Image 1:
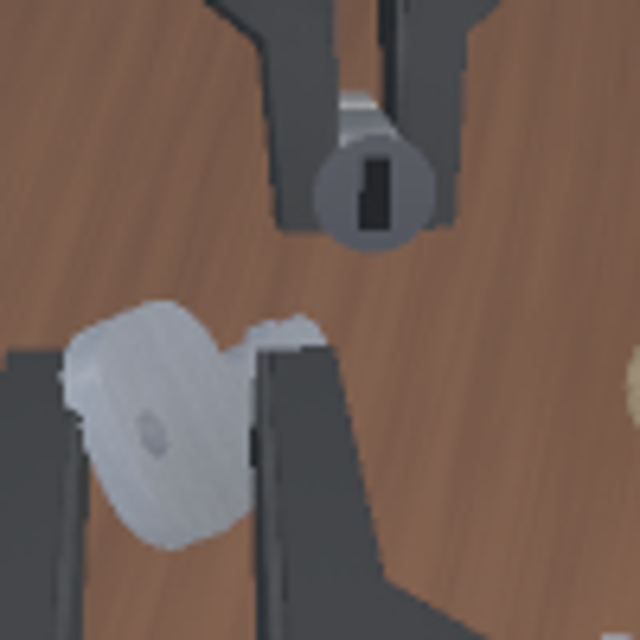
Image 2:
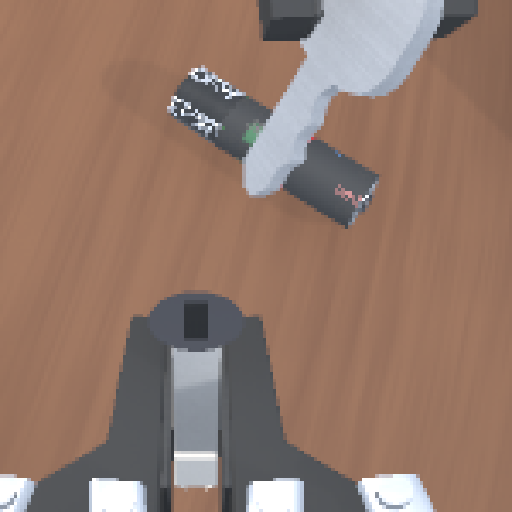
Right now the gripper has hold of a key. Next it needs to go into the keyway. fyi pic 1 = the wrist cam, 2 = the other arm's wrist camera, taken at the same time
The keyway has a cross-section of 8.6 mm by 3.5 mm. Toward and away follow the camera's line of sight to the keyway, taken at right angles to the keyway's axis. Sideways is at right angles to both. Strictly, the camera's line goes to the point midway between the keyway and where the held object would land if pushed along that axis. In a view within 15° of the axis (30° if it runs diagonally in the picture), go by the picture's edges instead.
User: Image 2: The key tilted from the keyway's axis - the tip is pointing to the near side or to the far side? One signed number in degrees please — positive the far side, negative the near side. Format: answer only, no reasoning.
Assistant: 4

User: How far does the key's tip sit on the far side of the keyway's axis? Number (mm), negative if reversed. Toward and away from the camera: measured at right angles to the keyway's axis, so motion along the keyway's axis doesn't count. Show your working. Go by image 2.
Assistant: Image 2: tip at [254, 190], keyway at [196, 320]
Image 1: tip at [310, 337], keyway at [375, 194]
Let g be the gap along the axis, d the offset away from image 2's camera, and s the offset to the right in image 2
s ≈ 8.0 mm
In image 2 it looks 19.3 mm out along the axis: 0.77 g + 0.64 d - 0.03 s = 19.3
In image 1 it looks 9.9 mm out along the axis: 0.27 g + 0.82 d - 0.5 s = 9.9
Solving: g = 15.5 mm, d = 11.8 mm
Final answer: 11.8

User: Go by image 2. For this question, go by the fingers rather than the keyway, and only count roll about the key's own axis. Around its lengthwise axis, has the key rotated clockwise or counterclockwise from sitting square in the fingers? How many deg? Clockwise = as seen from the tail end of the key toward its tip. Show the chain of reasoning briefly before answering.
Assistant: Across its tip, its midline runs from [250, 185] to [257, 196]
Square in the fingers, that would run from [253, 186] to [254, 195]
So it's rolled about 28° counterclockwise
Final answer: Counterclockwise, 28 deg

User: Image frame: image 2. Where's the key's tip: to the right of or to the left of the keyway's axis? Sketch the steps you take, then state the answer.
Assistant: Tip at [254, 190], keyway at [196, 320]
Gap along the axis ≈ 15.5 mm
Pushed straight in, it lands at [250, 273]
Its miss has a component of 53.6 px right
Scale that way ≈ 6.68 px/mm
Offset = 53.6 / 6.68 = 8.0 mm
Final answer: Right

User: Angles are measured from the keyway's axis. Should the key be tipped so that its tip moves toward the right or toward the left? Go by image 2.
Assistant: Its tip should move toward the right.

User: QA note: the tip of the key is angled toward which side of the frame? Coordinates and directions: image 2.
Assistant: Left

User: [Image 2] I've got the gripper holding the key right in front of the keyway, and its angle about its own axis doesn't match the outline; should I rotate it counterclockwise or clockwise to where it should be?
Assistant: Rotate it 29° clockwise.

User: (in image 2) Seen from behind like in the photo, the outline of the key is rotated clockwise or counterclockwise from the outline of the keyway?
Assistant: counterclockwise
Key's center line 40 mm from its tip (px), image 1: [124, 446]
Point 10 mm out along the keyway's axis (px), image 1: [388, 216]
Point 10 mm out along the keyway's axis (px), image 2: [196, 266]
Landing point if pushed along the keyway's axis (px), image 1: [297, 293]

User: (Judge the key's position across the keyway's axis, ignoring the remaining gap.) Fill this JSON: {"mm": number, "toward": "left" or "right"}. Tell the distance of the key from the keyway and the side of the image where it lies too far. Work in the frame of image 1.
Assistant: {"mm": 12.1, "toward": "left"}
